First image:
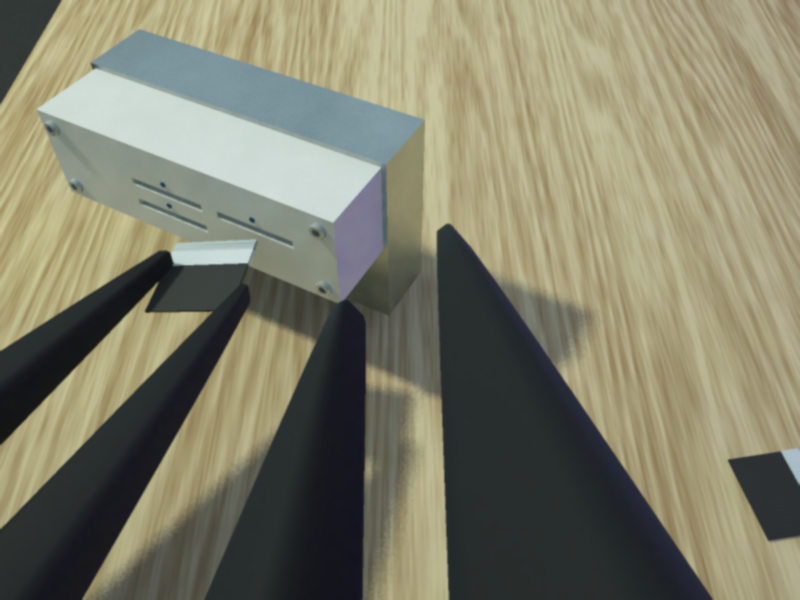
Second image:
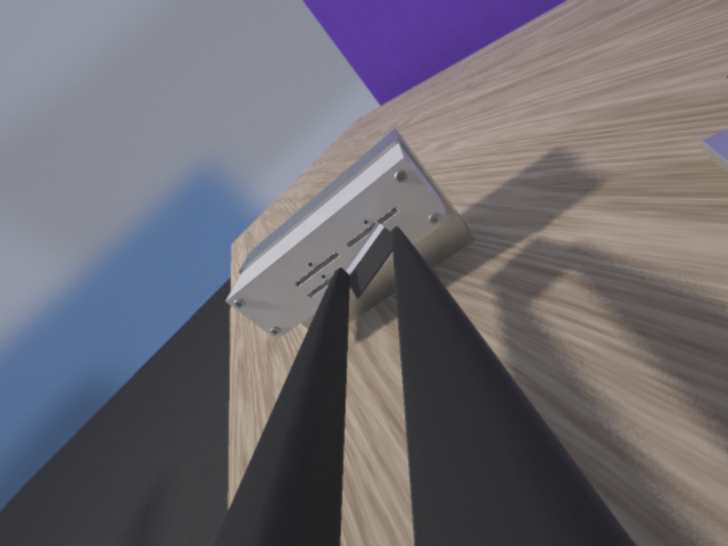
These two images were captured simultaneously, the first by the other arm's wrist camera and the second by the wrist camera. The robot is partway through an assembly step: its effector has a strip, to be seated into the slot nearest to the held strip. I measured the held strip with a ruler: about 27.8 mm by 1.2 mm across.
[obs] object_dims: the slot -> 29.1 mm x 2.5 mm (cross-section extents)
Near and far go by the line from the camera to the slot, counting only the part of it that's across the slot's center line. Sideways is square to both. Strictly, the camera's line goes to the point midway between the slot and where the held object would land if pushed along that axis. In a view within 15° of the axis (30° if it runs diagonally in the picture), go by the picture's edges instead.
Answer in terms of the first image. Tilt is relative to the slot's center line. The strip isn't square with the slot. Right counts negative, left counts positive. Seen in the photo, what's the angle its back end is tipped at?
-16.2°
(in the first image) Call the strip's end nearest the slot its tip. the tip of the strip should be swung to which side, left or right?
right
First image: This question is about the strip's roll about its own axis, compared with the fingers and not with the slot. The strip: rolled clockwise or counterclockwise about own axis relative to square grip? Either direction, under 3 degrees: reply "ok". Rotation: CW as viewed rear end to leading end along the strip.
Counterclockwise
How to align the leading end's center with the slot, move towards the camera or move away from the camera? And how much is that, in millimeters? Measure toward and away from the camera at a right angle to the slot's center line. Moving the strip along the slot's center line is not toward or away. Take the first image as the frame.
4.5 mm towards
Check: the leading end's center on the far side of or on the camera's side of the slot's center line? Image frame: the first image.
Far side
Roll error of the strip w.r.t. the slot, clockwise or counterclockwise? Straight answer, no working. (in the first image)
Counterclockwise
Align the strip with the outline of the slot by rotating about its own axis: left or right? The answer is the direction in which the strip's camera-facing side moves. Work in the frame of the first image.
Right
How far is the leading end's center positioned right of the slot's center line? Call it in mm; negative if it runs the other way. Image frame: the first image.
-5.6
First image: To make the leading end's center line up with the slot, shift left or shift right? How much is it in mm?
5.6 mm right
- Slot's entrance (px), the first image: (254, 229)
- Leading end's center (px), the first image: (216, 242)
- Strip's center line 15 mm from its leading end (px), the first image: (201, 277)
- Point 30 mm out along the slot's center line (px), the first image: (195, 291)
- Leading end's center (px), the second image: (360, 247)
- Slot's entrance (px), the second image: (371, 228)
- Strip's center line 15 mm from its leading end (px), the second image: (369, 258)
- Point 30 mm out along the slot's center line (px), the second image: (372, 261)
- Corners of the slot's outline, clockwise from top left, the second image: (346, 244), (395, 207), (398, 211), (350, 247)
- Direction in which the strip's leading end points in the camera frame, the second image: [-0.28, -0.32, 0.91]
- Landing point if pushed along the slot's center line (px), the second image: (360, 237)
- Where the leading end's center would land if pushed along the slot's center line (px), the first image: (236, 222)
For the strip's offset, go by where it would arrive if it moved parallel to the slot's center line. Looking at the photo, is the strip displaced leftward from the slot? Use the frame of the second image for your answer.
Yes
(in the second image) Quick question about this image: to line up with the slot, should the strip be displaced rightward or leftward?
It should be displaced rightward.
